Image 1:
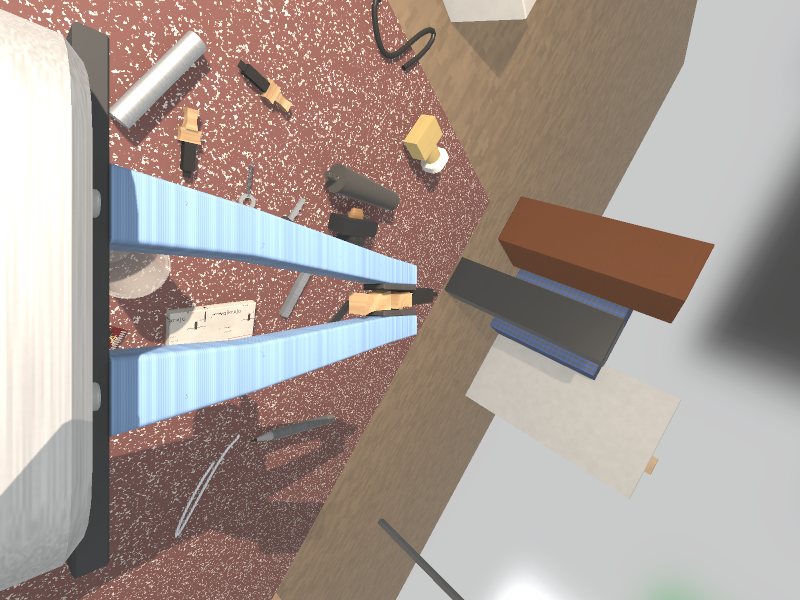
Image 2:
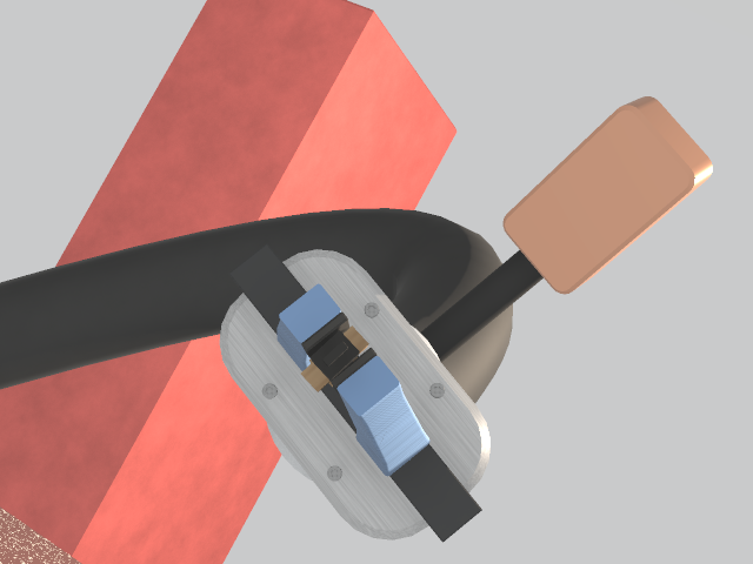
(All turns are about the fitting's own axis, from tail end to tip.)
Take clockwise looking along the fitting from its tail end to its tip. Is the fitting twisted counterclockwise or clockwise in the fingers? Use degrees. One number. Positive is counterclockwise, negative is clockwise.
-4.3
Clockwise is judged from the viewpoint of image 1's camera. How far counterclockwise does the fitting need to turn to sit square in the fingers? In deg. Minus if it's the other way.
4.3
